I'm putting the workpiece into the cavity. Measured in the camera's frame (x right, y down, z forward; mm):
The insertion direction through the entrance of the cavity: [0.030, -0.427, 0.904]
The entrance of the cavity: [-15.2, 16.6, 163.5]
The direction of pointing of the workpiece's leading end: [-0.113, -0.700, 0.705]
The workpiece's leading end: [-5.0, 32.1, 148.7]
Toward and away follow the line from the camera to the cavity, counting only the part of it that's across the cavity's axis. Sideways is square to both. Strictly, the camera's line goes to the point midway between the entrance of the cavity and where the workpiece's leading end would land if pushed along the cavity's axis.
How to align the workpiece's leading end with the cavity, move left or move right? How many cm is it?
1.2 cm left
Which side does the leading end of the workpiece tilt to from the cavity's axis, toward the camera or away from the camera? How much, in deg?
18 degrees toward
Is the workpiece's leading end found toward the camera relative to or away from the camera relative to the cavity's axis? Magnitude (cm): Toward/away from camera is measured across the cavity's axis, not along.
0.6 cm away
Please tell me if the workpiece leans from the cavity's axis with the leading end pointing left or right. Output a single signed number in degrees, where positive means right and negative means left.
-11
